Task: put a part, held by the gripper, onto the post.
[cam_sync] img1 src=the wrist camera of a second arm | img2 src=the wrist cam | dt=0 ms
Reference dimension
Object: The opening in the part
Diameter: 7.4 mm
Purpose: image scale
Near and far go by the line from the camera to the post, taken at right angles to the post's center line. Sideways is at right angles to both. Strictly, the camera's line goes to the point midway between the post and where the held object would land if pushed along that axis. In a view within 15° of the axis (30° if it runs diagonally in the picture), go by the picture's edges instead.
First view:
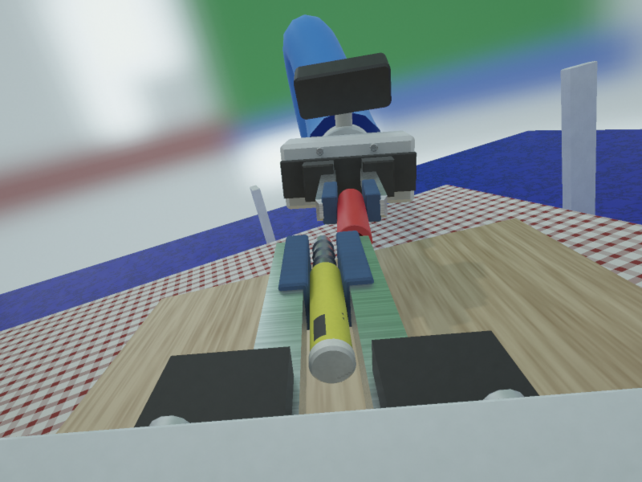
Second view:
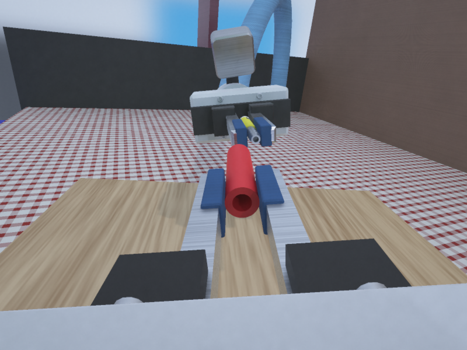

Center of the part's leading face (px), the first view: [354, 241]
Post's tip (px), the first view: [322, 242]
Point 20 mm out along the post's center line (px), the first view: [321, 222]
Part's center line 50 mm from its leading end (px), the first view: [350, 203]
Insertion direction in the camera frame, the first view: [0.03, 0.38, -0.92]
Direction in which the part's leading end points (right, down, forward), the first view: [-0.05, 0.36, -0.93]
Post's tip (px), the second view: [255, 139]
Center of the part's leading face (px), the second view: [238, 155]
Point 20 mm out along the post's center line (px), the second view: [261, 148]
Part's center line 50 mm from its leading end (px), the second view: [241, 197]
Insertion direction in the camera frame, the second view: [-0.08, -0.36, 0.93]
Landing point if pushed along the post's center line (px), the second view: [236, 149]
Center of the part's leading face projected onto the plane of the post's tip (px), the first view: [358, 254]

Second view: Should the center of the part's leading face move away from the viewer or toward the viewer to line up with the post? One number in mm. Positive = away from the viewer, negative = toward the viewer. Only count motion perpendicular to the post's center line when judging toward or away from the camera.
-0.8

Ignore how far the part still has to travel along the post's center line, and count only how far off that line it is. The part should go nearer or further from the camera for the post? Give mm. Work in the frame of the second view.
Nearer, 0.8 mm.

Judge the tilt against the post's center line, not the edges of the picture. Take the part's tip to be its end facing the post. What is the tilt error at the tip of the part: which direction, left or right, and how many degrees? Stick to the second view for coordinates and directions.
Right, 4.4°

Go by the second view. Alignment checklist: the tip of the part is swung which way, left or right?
right

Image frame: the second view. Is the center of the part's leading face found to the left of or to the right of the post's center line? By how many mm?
Left, 12.7 mm

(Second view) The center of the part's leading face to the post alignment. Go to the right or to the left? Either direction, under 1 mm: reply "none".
Right
